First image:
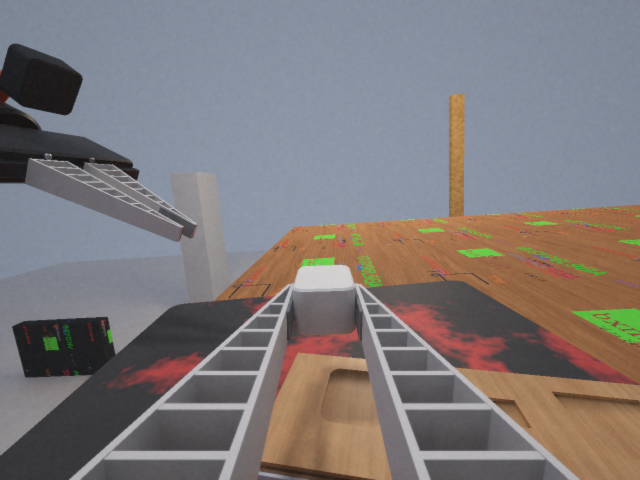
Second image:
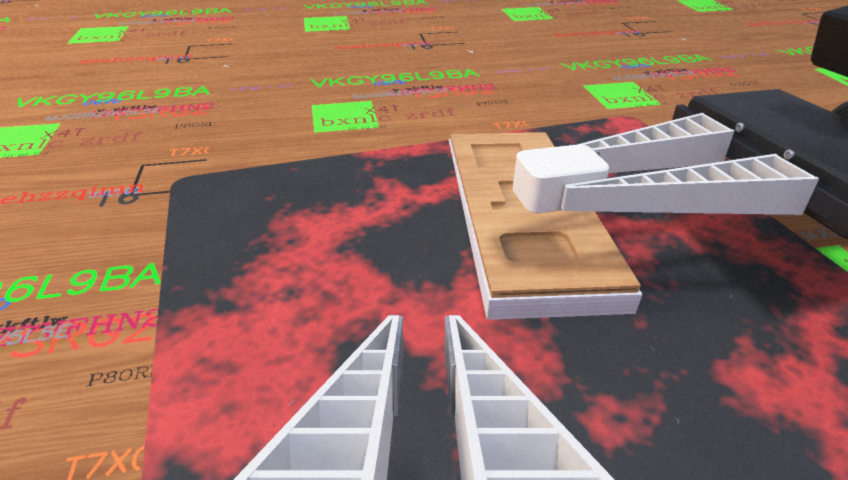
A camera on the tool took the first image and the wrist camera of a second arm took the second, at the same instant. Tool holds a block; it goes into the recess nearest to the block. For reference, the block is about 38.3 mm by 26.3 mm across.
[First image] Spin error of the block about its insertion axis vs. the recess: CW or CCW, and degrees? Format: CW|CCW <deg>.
CCW 10

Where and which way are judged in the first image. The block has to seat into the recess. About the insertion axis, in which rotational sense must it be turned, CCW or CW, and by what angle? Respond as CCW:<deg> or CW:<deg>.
CW:10

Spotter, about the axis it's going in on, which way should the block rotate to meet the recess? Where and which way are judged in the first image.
Clockwise

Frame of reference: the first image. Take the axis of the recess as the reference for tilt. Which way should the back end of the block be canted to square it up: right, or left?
It should be canted right.

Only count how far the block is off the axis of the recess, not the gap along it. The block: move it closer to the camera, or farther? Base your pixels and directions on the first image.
Closer

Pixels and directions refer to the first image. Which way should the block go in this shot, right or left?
It should go right.

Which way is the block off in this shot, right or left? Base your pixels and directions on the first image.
It's off to the left.

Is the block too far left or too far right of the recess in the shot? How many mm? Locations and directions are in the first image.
Left, 14 mm
